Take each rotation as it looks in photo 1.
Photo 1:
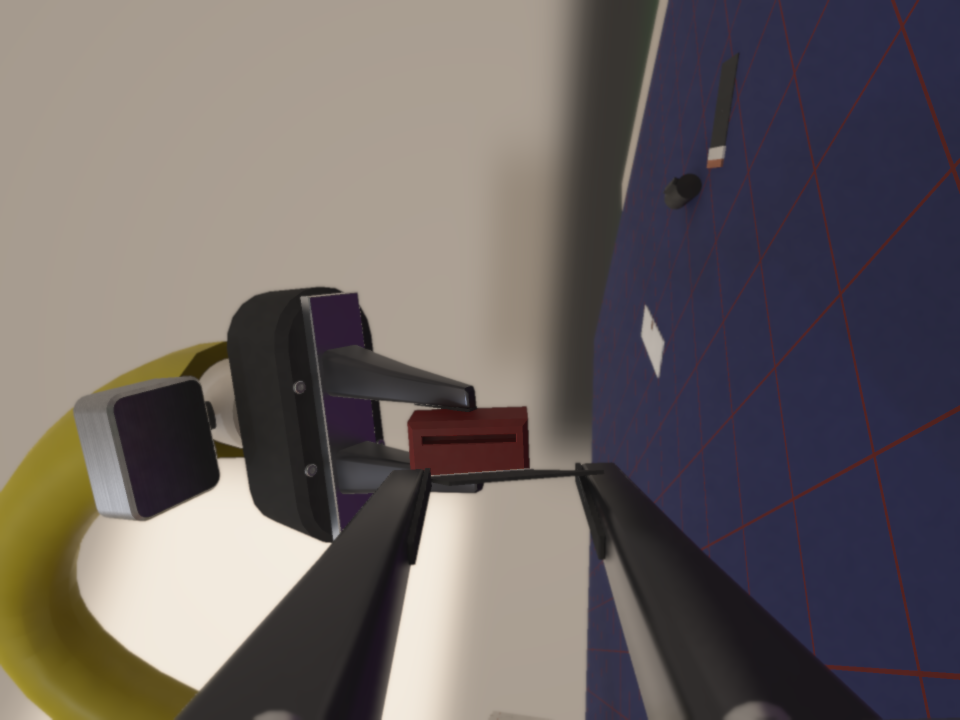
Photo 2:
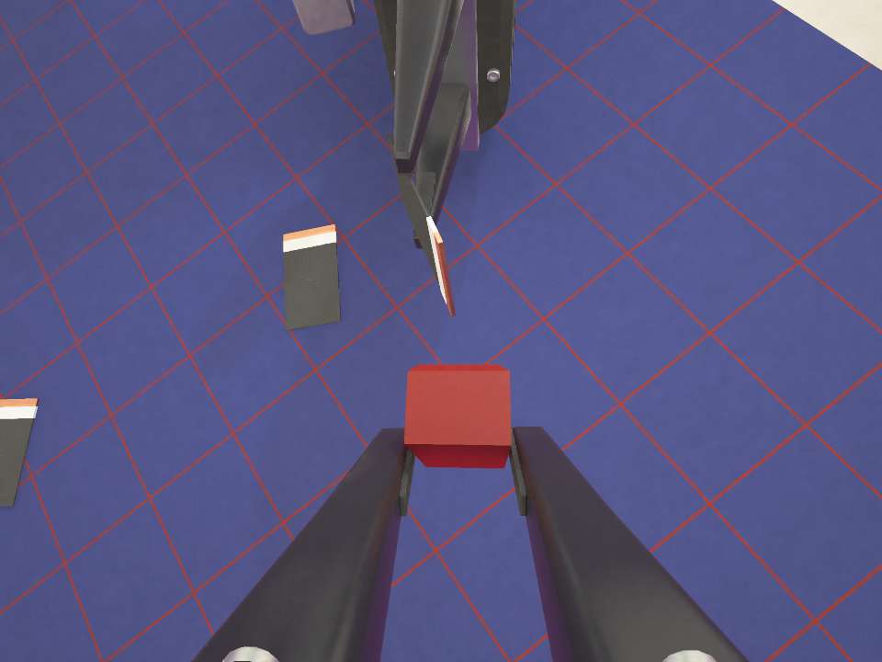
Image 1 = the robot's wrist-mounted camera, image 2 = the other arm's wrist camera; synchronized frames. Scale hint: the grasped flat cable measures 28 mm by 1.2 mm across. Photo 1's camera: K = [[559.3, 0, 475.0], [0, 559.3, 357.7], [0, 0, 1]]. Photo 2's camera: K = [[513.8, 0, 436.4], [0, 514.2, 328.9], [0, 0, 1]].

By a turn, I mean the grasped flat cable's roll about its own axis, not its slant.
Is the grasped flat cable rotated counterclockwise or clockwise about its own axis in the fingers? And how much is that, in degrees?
2 degrees counterclockwise
